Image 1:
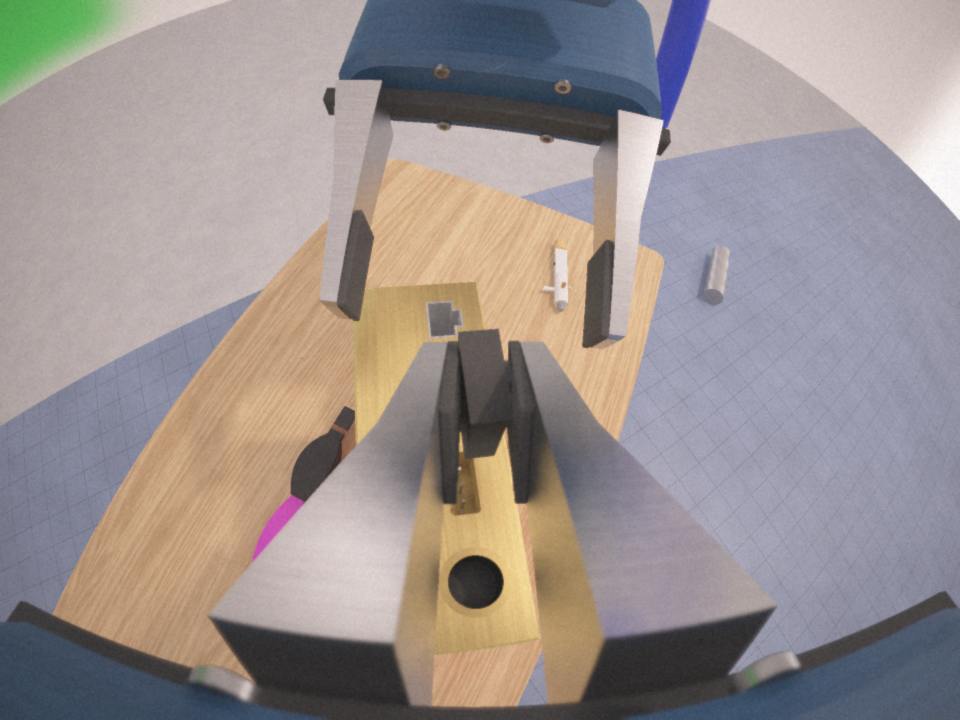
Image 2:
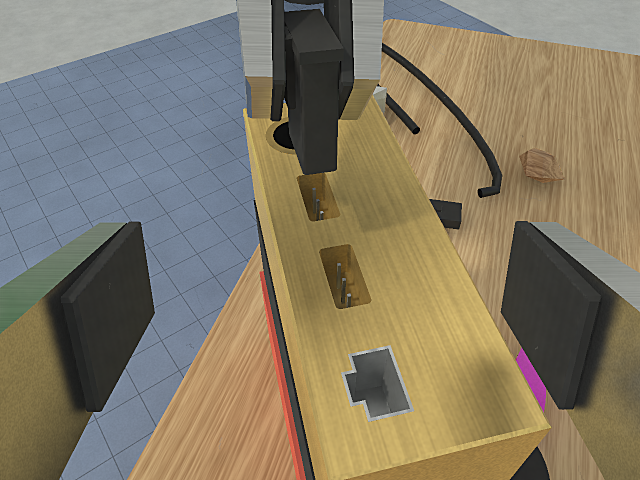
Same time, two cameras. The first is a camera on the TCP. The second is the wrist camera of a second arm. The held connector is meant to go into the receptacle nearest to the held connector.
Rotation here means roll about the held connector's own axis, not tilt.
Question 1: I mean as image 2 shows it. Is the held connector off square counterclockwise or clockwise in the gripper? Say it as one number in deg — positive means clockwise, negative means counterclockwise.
-8
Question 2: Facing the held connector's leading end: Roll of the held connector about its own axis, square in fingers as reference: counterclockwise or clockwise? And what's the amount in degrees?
clockwise, 8°
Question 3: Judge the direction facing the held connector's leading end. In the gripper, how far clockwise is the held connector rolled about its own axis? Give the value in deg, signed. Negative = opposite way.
8
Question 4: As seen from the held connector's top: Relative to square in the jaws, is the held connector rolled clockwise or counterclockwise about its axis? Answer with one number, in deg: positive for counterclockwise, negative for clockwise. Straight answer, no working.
8
